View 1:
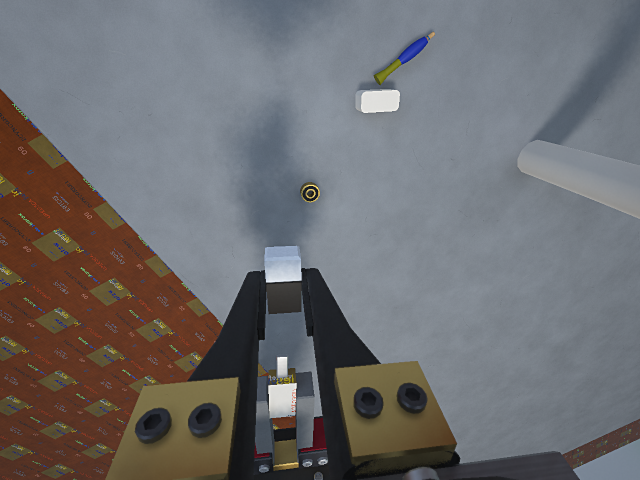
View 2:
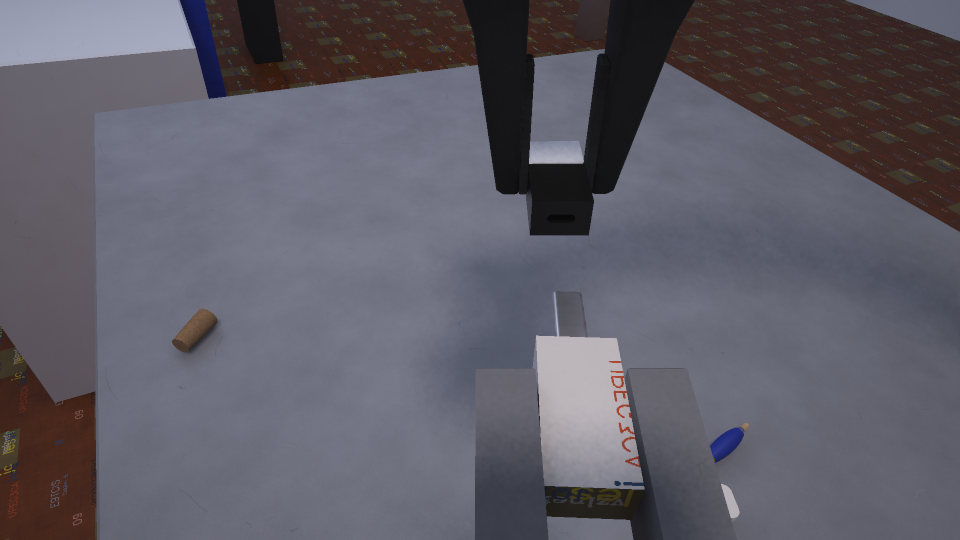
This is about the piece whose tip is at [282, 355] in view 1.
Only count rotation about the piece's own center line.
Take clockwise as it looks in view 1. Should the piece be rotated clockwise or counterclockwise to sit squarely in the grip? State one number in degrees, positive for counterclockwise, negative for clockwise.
0
